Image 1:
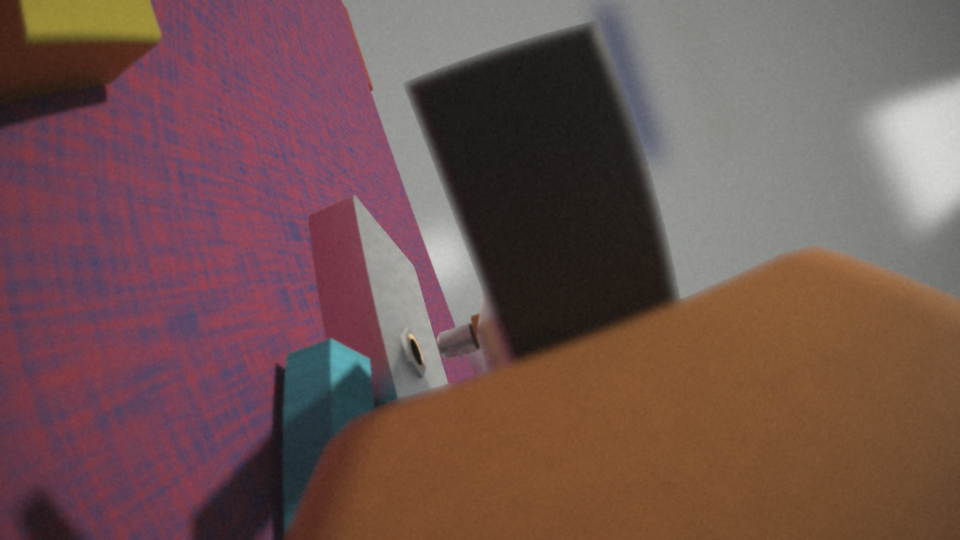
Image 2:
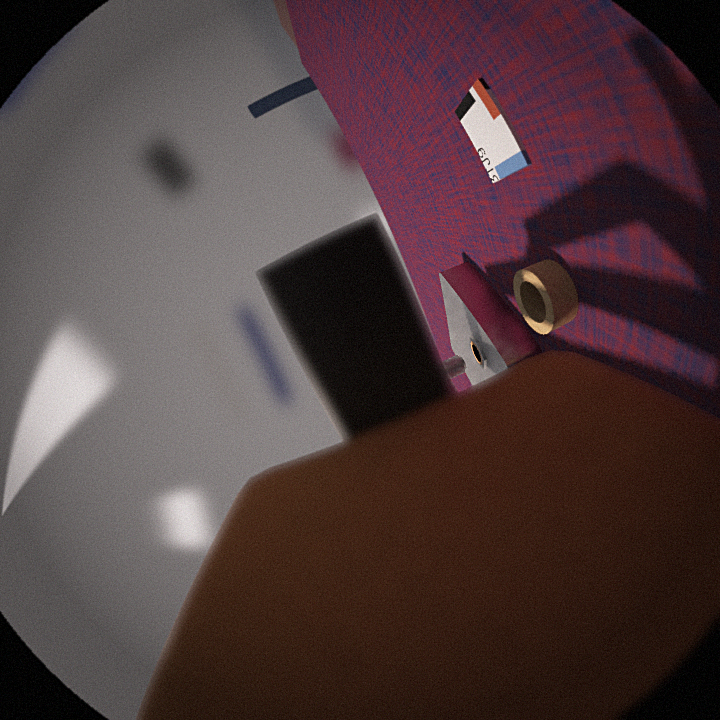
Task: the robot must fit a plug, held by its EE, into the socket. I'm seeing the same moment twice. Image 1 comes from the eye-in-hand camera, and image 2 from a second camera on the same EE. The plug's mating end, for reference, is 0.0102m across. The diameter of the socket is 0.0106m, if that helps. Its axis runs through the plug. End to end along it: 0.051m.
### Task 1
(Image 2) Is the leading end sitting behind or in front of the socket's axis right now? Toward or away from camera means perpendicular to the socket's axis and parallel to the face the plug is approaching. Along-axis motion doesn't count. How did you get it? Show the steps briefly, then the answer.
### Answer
Image 2: leading end at [463, 362], socket at [476, 353]
Image 1: leading end at [440, 347], socket at [416, 351]
Let g be the gap along the axis, d the offset away from image 2's camera, and s the offset downward in image 2
s ≈ 1.6 mm
In image 2 it looks 8.6 mm out along the axis: 0.97 g + 0.26 d = 8.6
In image 1 it looks 1.4 mm across the axis (down is positive): -0.7 d - 0.71 s = 1.4
Solving: g = 9.8 mm, d = -3.6 mm
=> in front
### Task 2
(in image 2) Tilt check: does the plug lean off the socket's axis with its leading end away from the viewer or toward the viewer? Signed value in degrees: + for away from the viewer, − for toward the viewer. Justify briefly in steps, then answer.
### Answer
If it were straight, the plug would be seen about 78° from end-on
It's seen about 76° from end-on
Its rear end leans 78 - 76 = 2° toward the viewer, so its leading end points away from the viewer
=> 2
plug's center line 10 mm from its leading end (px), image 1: [467, 338]
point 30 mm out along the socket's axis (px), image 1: [493, 324]
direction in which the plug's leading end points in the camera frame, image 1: [-0.94, 0.34, 0.09]
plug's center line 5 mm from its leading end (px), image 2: [454, 366]
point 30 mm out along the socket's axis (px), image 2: [427, 375]
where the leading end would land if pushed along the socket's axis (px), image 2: [479, 355]
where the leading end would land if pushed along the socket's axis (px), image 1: [415, 356]
